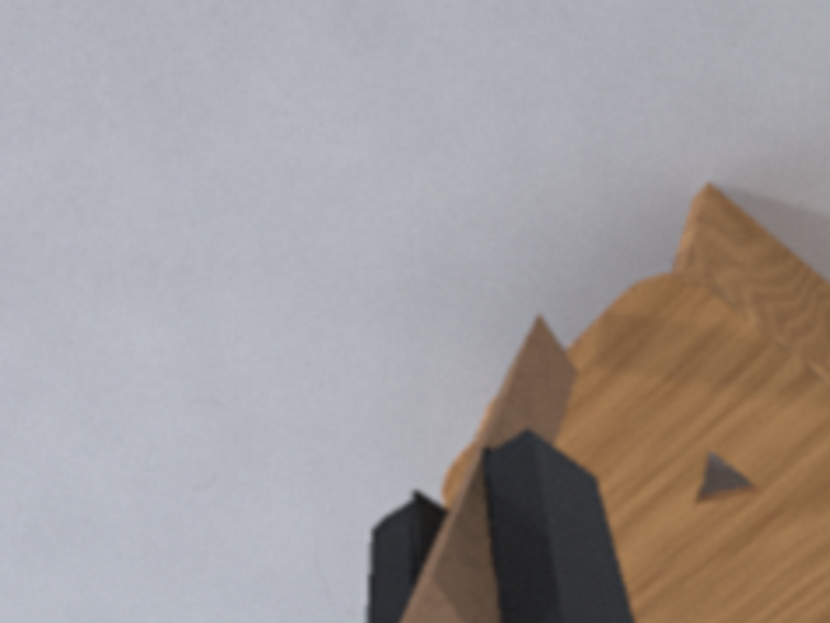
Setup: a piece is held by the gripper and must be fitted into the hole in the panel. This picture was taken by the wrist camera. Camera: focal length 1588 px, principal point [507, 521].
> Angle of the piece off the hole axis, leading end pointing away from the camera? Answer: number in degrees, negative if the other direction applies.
14

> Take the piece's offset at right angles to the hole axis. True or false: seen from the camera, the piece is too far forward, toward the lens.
True

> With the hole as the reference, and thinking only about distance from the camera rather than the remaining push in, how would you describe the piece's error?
Closer to the camera than the target

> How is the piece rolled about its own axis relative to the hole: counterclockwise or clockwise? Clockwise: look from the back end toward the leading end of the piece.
Clockwise

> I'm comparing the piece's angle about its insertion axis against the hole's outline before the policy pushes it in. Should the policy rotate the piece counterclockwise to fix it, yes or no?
Yes.

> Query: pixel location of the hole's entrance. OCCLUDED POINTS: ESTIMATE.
[722, 482]

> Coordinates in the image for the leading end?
[541, 351]

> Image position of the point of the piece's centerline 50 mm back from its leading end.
[473, 530]

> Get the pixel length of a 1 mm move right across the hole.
7.9

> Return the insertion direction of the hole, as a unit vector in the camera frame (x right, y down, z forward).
[0.23, -0.61, 0.76]

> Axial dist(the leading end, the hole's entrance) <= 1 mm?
No

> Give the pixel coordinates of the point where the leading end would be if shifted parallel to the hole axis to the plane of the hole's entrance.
[550, 329]
